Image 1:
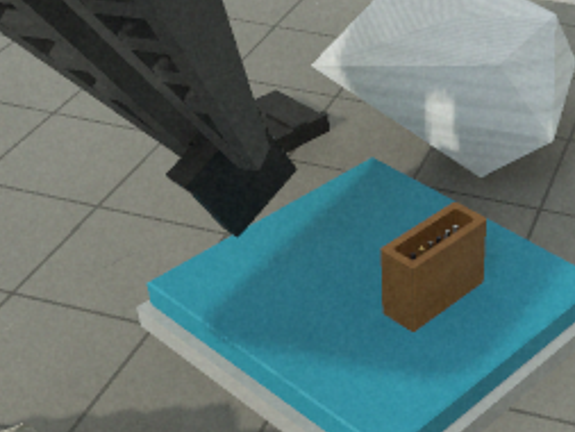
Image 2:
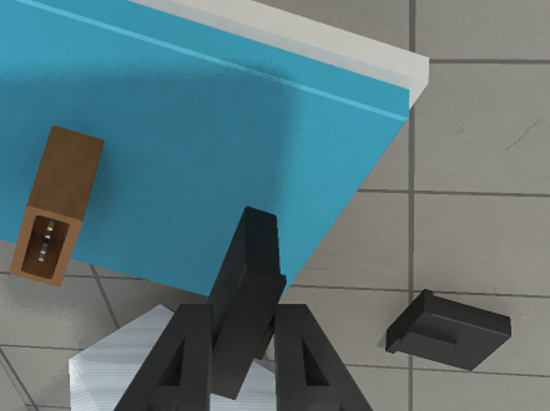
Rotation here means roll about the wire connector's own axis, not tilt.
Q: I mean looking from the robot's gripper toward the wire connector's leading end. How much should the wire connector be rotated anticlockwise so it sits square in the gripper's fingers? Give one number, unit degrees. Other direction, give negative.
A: 20
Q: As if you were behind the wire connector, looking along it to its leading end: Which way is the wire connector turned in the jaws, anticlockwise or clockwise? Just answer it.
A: clockwise
